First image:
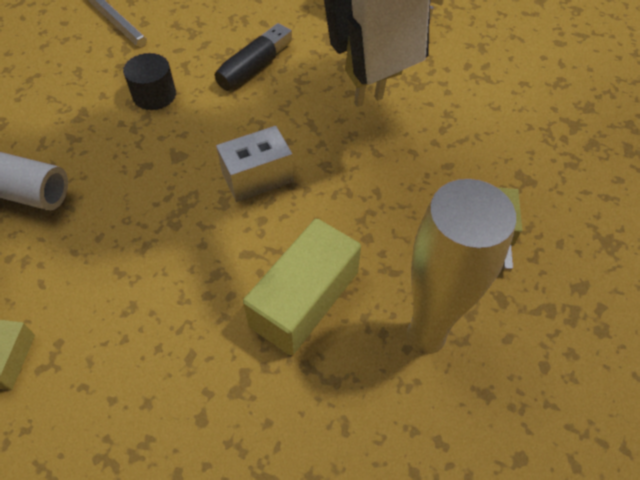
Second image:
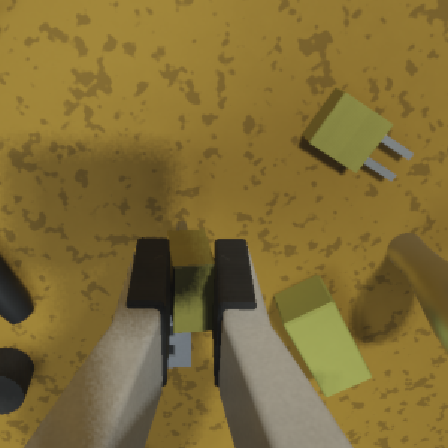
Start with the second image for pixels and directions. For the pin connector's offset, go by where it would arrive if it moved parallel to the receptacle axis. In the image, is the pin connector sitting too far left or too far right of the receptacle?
Right
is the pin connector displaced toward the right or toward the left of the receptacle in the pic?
toward the right
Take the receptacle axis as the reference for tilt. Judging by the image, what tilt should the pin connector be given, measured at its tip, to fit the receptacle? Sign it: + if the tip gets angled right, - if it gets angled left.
3°
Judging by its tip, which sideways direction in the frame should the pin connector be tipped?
Right
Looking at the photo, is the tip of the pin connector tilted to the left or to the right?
To the left.
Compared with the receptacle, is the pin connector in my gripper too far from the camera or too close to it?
It's too close to the camera.
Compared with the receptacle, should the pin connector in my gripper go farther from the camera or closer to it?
It should go farther from the camera.
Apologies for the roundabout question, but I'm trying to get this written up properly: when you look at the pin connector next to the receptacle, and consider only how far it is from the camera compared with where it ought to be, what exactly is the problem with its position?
It's too close to the camera
